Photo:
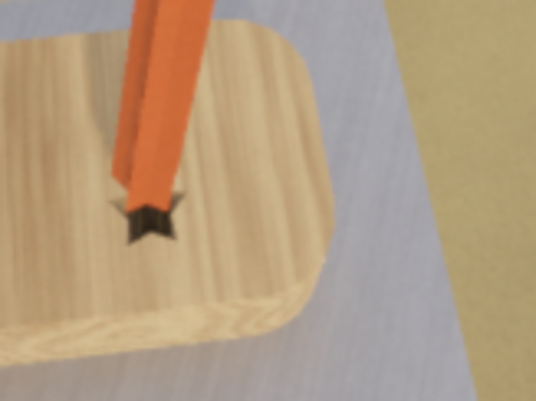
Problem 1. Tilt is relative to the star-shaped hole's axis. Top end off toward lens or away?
away
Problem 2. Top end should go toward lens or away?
toward
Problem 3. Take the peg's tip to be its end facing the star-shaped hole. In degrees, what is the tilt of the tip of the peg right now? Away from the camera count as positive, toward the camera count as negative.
-9°
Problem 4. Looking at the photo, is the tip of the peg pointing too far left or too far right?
It's pointing too far left.
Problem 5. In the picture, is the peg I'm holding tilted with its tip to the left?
Yes
